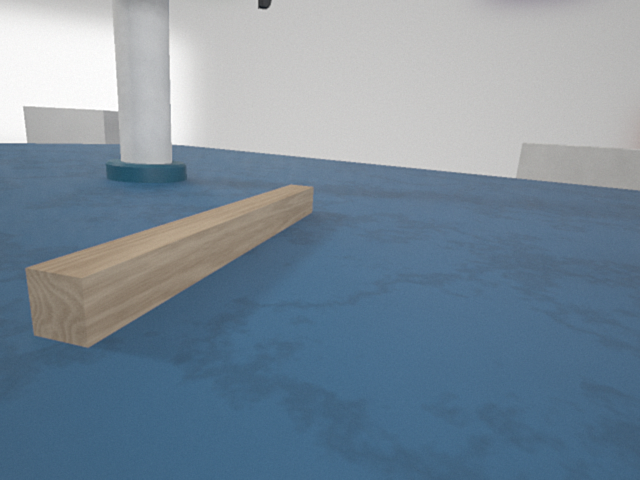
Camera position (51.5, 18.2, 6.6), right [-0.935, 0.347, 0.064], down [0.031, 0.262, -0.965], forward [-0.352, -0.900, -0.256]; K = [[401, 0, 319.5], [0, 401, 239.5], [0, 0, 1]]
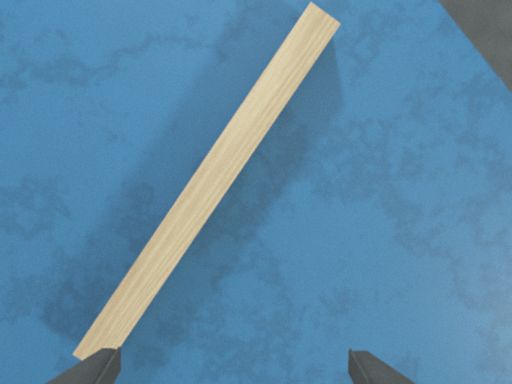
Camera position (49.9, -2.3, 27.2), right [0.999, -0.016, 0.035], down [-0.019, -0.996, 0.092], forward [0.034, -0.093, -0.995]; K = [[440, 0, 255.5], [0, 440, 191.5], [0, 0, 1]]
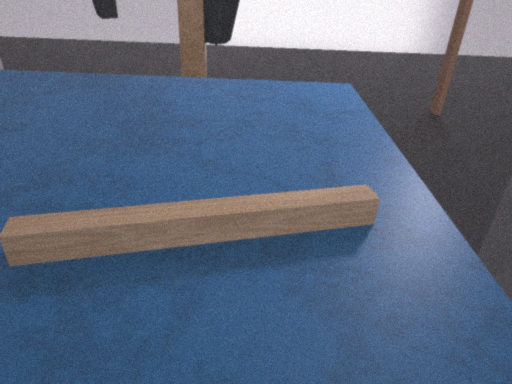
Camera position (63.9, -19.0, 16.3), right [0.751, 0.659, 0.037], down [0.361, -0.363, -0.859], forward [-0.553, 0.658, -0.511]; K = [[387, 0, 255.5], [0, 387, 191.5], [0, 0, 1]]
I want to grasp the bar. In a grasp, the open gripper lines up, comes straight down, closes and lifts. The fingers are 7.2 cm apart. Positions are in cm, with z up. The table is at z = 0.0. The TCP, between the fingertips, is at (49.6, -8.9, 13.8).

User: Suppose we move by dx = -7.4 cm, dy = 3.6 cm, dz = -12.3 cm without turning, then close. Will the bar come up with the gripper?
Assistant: No.

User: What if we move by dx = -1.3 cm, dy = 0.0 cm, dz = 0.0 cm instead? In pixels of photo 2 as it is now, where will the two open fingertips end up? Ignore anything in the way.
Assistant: (80, 359) and (308, 361)

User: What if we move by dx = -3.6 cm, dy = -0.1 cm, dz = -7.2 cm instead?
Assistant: (85, 291) and (237, 293)

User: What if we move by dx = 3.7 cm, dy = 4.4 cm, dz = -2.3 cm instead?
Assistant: (236, 207) and (432, 211)

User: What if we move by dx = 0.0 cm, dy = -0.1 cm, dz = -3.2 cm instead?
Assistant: (143, 323) and (328, 325)

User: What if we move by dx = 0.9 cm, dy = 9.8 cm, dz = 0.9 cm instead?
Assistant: (129, 29) and (388, 38)

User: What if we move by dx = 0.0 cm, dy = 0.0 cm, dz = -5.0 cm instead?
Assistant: (152, 303) and (320, 305)

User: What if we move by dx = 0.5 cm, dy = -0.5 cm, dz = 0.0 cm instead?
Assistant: (137, 373) and (362, 374)

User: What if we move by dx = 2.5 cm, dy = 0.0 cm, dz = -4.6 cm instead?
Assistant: (209, 306) and (379, 308)
